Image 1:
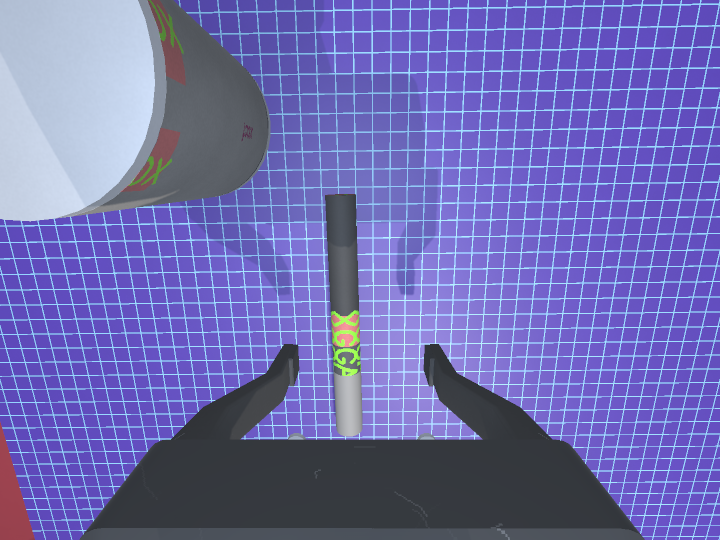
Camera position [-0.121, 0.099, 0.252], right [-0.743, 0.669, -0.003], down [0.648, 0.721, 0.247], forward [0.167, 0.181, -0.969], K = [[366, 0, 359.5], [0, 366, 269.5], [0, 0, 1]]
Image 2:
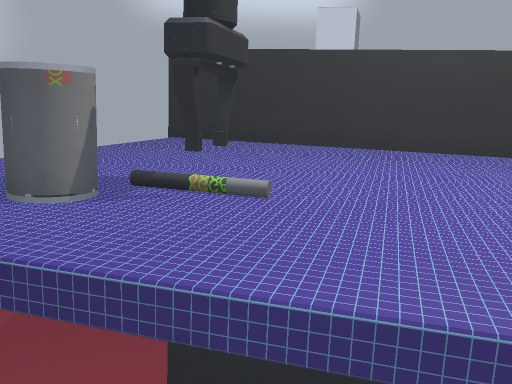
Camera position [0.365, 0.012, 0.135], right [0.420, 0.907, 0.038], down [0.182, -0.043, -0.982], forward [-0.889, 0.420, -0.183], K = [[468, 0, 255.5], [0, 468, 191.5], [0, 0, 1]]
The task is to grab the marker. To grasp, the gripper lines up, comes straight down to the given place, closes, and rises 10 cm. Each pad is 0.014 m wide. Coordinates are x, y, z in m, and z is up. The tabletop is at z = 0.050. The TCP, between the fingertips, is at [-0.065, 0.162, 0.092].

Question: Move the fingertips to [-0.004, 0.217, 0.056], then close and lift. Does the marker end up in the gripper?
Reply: No

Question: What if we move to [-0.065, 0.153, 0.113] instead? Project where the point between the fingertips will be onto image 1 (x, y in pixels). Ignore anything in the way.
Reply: [348, 367]
